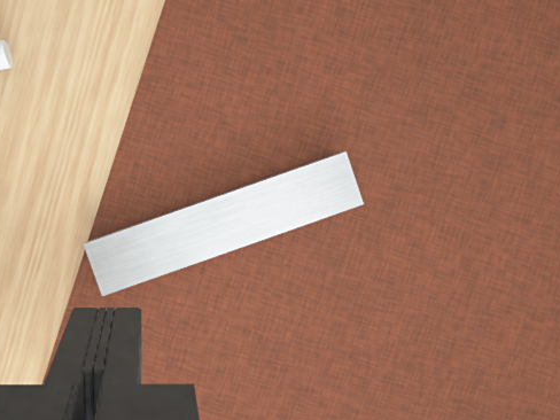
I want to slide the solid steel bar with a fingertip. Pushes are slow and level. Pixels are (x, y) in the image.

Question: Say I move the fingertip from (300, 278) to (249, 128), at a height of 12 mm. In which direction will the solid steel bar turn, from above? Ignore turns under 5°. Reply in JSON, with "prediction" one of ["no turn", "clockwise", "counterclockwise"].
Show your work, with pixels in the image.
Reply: In the image, it goes mostly up.
The center of mass is at (221, 223).
The push's line passes right of the center of mass.
Pushing up, right of the center of mass, turns it counterclockwise.
Answer: {"prediction": "counterclockwise"}
